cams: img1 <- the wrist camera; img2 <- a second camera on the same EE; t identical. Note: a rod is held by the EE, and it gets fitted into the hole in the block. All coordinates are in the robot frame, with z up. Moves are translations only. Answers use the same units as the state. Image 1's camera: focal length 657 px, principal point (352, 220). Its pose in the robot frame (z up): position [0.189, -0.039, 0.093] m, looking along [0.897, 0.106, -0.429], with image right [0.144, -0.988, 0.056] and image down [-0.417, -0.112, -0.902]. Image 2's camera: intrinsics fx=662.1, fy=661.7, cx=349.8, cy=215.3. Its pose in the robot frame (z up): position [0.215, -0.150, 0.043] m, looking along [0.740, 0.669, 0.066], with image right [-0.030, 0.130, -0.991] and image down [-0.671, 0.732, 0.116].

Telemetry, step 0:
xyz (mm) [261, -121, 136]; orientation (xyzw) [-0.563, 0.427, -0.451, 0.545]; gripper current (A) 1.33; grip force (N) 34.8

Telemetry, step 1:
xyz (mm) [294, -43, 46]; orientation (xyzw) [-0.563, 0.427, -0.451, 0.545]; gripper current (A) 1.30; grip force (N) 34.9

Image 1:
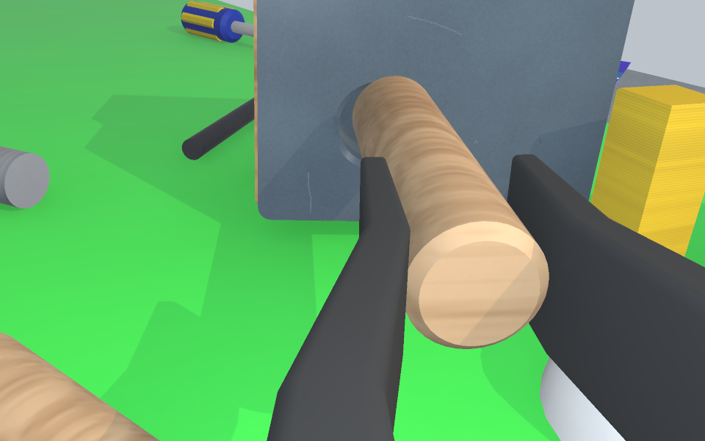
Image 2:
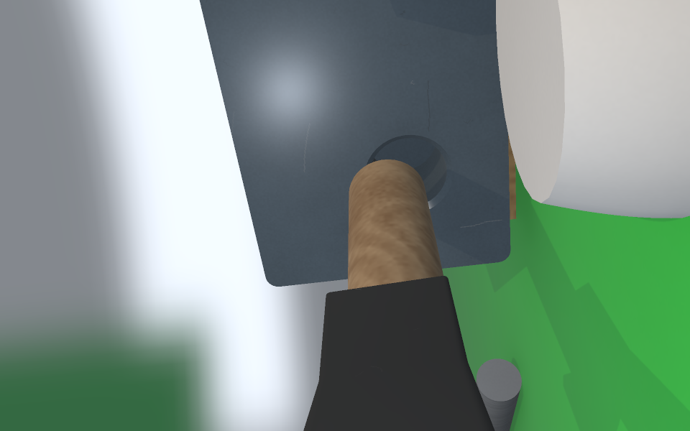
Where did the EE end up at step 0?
[261, -121, 136]

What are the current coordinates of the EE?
[294, -43, 46]

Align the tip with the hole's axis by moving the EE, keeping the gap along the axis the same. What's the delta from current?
[0, 1, -7]
